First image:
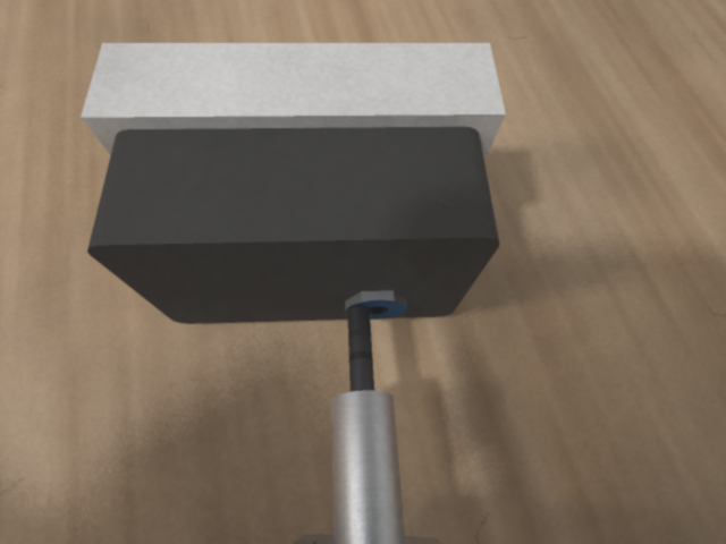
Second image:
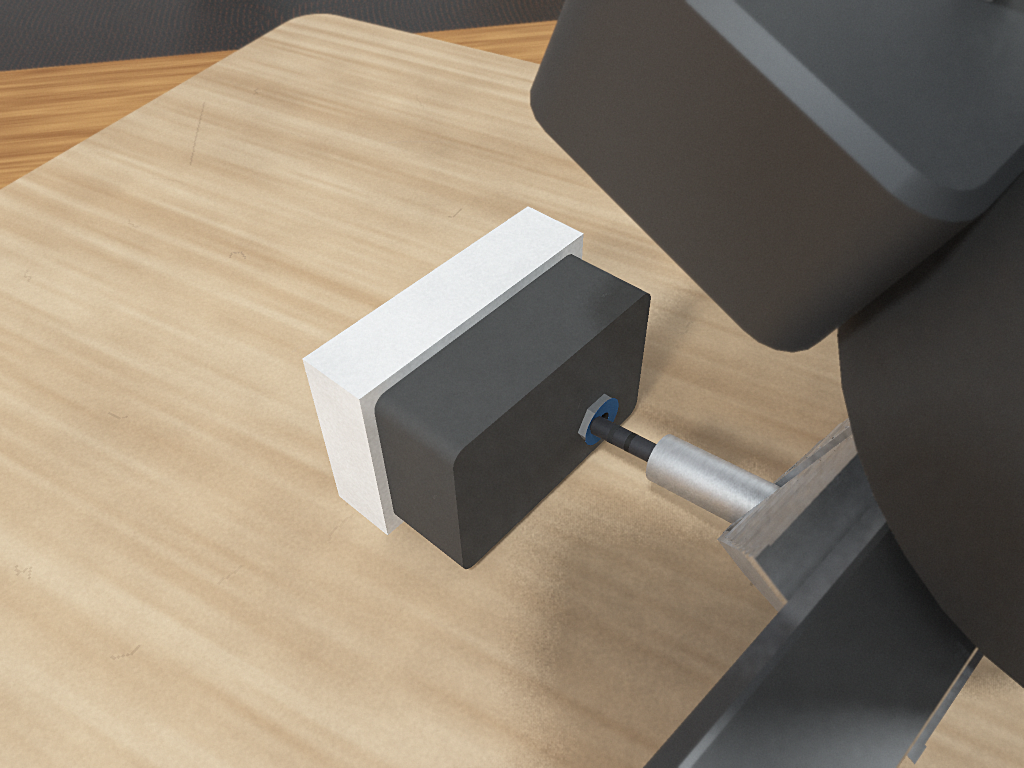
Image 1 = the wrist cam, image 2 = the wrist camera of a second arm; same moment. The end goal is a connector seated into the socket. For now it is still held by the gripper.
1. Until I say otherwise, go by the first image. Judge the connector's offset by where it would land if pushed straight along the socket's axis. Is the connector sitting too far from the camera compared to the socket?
No
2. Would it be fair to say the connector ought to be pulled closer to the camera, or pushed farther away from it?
pushed
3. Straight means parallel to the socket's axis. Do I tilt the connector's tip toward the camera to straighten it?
Yes.
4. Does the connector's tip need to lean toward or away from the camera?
It needs to lean toward the camera.
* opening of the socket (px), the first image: (376, 310)
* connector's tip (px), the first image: (358, 308)
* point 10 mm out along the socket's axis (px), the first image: (379, 372)
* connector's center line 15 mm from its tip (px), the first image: (363, 406)
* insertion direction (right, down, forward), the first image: [-0.04, -0.91, 0.41]
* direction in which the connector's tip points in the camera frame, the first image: [-0.05, -0.86, 0.52]
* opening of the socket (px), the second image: (601, 421)
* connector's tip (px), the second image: (594, 423)
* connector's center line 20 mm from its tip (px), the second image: (691, 472)
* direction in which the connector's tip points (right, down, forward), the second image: [-0.75, -0.38, 0.55]
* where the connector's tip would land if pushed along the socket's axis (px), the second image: (592, 423)
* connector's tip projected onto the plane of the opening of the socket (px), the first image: (358, 306)
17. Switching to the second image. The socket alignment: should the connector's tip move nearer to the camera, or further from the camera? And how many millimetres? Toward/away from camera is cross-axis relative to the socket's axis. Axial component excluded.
further, 3.5 mm
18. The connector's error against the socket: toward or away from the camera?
Toward
